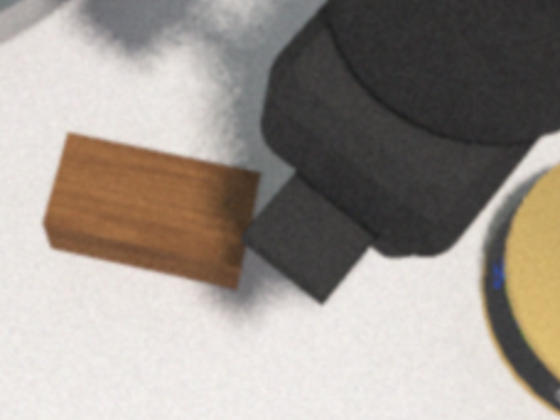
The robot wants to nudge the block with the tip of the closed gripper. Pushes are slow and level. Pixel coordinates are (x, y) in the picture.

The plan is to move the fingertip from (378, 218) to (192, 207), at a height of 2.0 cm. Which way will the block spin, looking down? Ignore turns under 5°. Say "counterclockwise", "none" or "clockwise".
none
